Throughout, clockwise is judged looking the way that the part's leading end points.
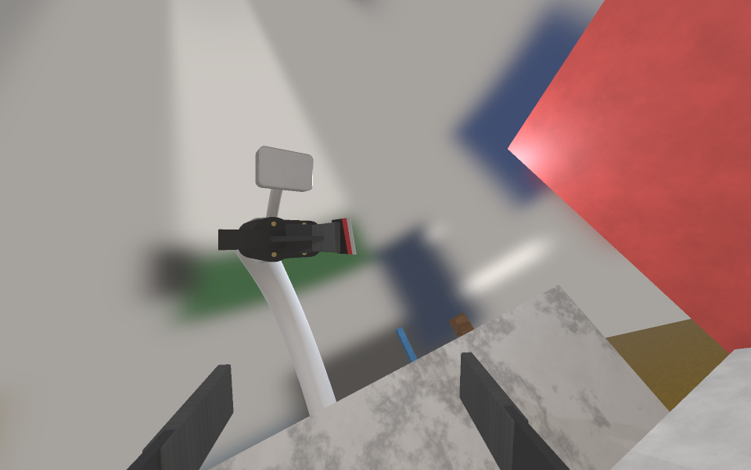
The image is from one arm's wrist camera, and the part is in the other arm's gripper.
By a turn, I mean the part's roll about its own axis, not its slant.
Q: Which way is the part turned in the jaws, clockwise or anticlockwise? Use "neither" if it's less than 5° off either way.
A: Clockwise
